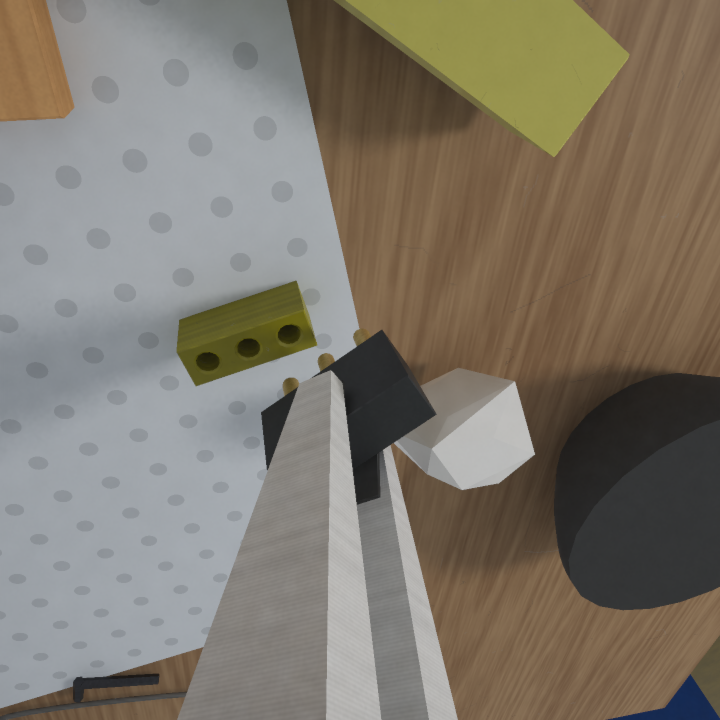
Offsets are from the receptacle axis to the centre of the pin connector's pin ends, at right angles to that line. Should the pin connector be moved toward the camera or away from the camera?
toward the camera

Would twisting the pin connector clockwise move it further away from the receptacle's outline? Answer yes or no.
No

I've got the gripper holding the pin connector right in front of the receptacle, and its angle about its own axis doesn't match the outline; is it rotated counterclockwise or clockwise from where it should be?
It's rotated 17° counterclockwise from where it should be.

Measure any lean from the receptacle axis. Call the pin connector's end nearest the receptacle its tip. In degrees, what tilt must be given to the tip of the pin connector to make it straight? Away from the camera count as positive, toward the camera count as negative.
-7°

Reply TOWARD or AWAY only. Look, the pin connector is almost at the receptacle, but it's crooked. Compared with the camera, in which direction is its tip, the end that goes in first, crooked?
AWAY

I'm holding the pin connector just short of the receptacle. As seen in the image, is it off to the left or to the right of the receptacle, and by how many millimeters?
To the right, 20.4 mm

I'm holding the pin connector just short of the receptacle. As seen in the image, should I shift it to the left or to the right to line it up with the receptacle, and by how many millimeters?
To the left, 20.4 mm
